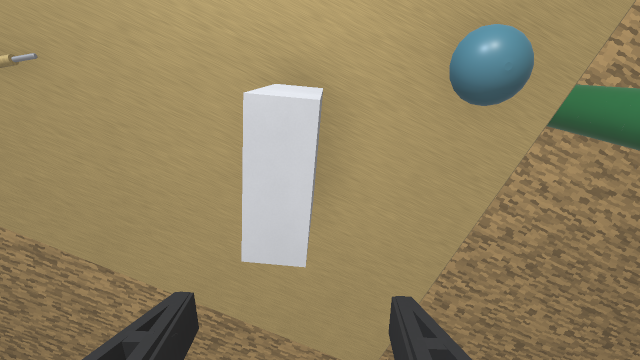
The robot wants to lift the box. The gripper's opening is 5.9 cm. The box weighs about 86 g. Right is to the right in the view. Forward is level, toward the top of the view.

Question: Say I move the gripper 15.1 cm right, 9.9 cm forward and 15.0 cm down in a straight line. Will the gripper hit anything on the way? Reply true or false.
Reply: false
